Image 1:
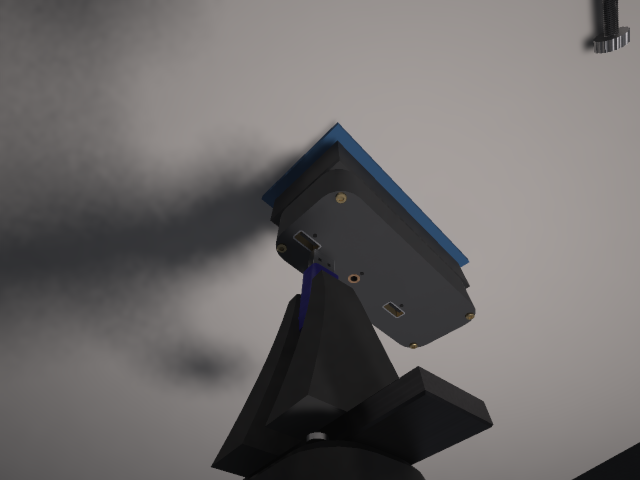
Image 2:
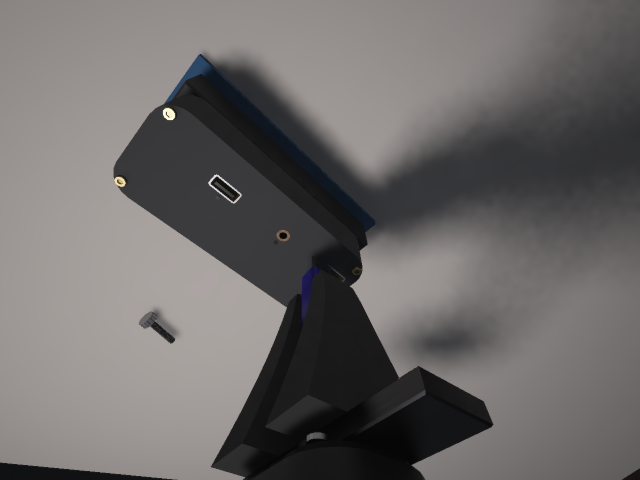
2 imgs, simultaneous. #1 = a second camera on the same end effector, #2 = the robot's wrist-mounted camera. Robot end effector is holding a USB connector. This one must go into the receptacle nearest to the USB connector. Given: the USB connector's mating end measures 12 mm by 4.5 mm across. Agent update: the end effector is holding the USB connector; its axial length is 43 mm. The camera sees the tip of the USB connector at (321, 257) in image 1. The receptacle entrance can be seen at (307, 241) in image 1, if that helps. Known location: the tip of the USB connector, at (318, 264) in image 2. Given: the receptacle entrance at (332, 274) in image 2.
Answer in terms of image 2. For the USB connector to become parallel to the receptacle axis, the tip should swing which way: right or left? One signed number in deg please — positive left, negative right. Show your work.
Tip at (318, 264)
10 mm back along its center line: (319, 276)
If it were straight, that would be at (318, 277)
The difference has a component of 0.7 px right
At about 2.17 px/mm, that's 0.7 / 2.17 = 0.3 mm
Its tail end leans asin(0.3 / 10) = 2° that way, so its tip points left
Answer: -2

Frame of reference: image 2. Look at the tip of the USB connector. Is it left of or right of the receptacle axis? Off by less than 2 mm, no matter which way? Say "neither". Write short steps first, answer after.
Tip at (318, 264), receptacle at (332, 274)
Gap along the axis ≈ 1.5 mm
Pushed straight in, it lands at (318, 262)
Its miss has a component of 13.4 px left
Scale that way ≈ 2.02 px/mm
Offset = 13.4 / 2.02 = 6.6 mm
Answer: left

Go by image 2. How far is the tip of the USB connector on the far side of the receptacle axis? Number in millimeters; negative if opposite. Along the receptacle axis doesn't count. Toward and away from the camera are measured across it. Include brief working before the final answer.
Image 2: tip at (318, 264), receptacle at (332, 274)
Image 1: tip at (321, 257), receptacle at (307, 241)
Let g be the gap along the axis, d the offset away from image 2's camera, and s the offset to the right in image 2
s ≈ -6.6 mm
In image 2 it looks -5.6 mm out along the axis: 0.63 g + 0.78 d + 0.02 s = -5.6
In image 1 it looks 6.9 mm out along the axis: 0.6 g - 0.8 d + 0.08 s = 6.9
Solving: g = 1.5 mm, d = -8.2 mm
Answer: -8.2

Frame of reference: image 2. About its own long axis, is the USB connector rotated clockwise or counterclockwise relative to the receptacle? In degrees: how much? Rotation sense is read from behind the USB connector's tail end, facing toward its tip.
counterclockwise, 7 degrees

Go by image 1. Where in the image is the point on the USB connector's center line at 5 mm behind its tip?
(321, 264)

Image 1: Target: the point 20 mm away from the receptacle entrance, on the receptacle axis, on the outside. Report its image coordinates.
(305, 270)

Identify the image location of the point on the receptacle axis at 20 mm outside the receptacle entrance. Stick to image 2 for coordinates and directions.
(333, 302)

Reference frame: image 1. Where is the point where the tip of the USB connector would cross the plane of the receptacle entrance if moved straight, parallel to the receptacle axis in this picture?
(321, 255)
